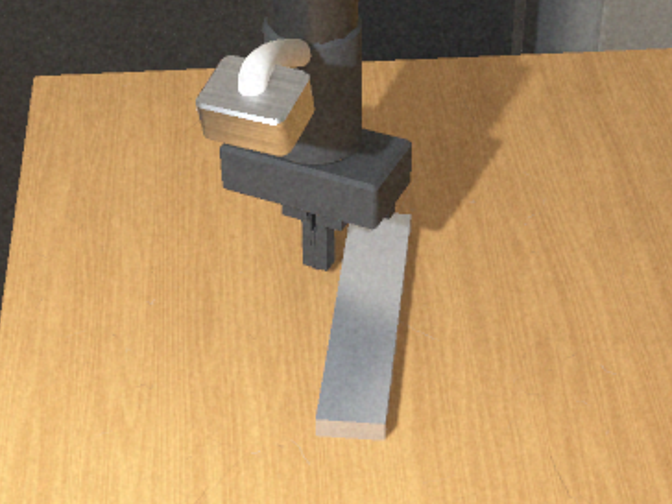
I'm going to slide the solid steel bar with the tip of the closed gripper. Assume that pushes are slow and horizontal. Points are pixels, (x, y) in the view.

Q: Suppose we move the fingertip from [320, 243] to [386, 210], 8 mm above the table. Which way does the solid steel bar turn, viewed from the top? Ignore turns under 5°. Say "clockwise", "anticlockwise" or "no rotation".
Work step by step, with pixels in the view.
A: In the view, it goes mostly right.
The center of mass is at [366, 317].
The push's line passes above the center of mass.
Pushing right, above the center of mass, turns it clockwise.
Answer: clockwise
